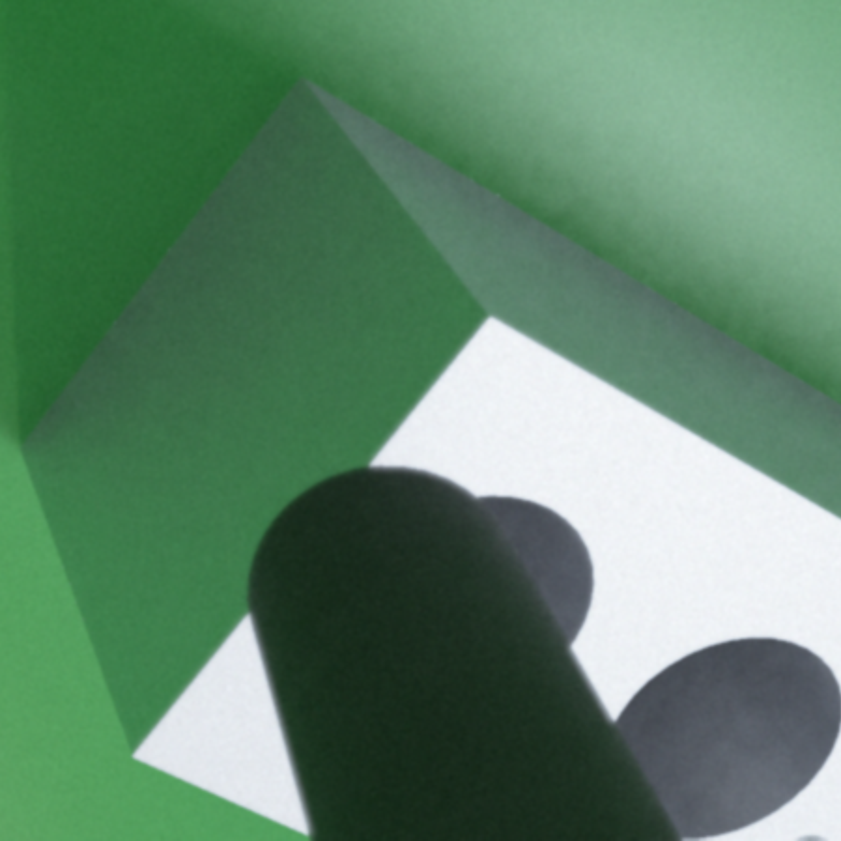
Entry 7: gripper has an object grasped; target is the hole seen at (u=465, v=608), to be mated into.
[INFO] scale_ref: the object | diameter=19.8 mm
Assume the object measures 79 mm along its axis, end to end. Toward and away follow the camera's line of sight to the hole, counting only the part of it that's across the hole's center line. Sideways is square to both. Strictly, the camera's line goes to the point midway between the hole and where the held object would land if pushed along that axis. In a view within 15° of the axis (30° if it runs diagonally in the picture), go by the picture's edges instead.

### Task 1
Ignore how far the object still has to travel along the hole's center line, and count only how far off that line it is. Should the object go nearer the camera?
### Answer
No

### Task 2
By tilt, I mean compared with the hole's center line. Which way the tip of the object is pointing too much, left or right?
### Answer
It points too much to the right.

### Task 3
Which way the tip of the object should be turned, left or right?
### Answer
It should be turned to the left.

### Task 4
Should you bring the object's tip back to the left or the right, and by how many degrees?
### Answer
The left, 3.1°

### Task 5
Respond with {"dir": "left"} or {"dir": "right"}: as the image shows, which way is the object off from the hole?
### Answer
{"dir": "left"}

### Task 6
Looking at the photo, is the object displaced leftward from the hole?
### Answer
Yes

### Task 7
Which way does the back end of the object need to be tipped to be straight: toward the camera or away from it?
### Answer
The back end needs to be tipped away from the camera.

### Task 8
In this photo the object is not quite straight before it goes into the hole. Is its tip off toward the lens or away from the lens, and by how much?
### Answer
Away from the lens, 15.2°

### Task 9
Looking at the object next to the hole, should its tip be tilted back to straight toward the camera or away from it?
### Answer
Its tip should be tilted back toward the camera.
